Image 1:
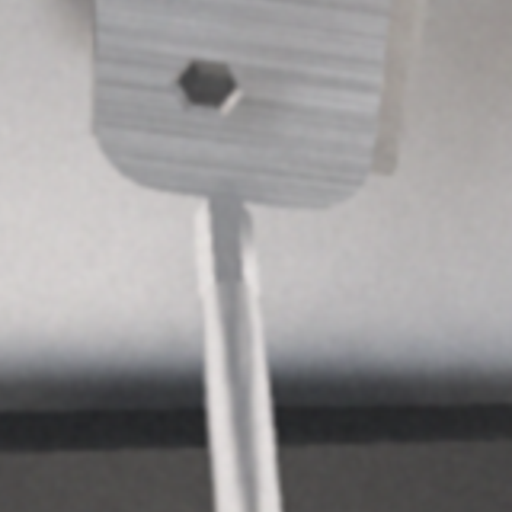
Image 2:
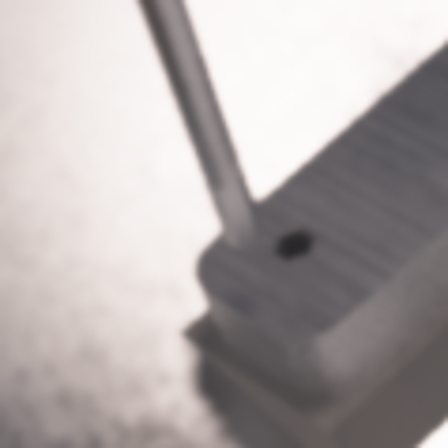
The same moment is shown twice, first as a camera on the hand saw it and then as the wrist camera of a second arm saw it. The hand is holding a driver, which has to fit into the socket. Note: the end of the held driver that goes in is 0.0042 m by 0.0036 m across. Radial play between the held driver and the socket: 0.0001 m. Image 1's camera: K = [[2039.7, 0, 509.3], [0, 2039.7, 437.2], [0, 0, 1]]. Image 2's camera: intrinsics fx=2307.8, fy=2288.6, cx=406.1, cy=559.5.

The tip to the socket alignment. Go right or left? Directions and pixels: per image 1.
Left
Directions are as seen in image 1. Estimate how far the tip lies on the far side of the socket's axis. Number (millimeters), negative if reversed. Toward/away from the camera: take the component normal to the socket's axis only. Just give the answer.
5.4
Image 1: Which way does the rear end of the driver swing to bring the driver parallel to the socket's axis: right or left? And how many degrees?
Left, 11 deg
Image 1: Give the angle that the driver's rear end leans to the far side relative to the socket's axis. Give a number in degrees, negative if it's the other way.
0
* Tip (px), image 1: [222, 214]
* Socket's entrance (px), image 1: [205, 88]
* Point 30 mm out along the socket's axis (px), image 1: [139, 341]
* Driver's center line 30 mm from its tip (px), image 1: [247, 509]
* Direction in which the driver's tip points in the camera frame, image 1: [-0.15, -0.70, 0.70]
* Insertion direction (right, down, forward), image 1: [0.03, -0.67, 0.74]
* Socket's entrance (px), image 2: [293, 241]
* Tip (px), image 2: [245, 234]
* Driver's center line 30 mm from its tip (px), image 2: [171, 30]
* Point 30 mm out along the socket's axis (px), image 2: [196, 15]
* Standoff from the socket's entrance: 7.5 mm
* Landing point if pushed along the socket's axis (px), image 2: [268, 286]
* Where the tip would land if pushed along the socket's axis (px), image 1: [236, 156]
